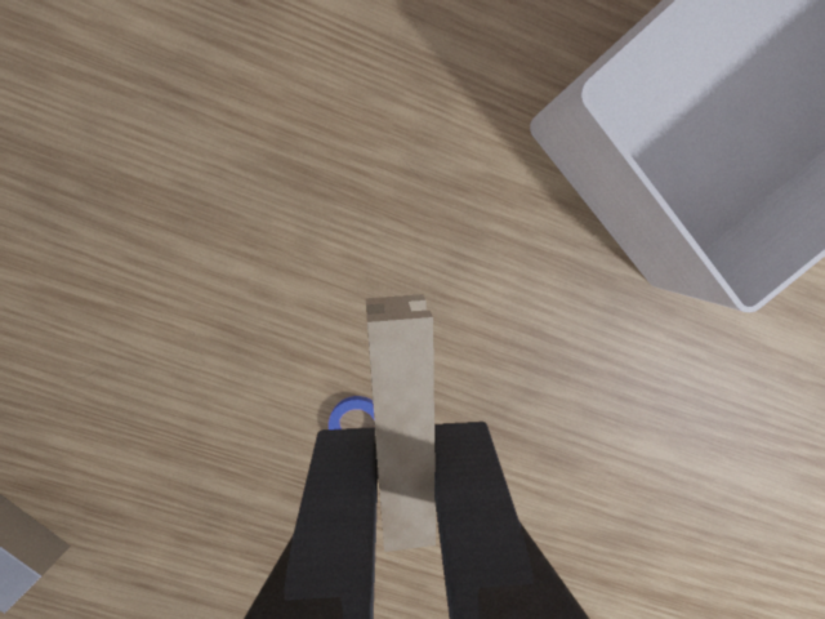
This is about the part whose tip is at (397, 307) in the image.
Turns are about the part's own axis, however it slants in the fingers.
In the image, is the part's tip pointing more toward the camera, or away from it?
Toward

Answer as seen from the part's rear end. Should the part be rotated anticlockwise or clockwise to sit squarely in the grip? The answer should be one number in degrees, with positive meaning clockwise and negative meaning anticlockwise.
-5
